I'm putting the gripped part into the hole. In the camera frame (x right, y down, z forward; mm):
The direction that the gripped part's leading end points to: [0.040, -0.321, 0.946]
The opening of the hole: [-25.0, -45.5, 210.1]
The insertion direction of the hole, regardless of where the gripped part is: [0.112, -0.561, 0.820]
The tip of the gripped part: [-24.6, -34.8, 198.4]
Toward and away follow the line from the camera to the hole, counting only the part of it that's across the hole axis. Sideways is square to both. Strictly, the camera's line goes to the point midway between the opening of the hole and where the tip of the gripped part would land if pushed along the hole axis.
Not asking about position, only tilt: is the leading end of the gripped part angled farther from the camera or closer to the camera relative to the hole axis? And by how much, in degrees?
Farther, 16°

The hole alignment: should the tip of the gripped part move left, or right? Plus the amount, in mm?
Left, 2.9 mm

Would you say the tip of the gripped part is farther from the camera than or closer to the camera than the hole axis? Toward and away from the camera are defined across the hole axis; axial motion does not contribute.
Farther
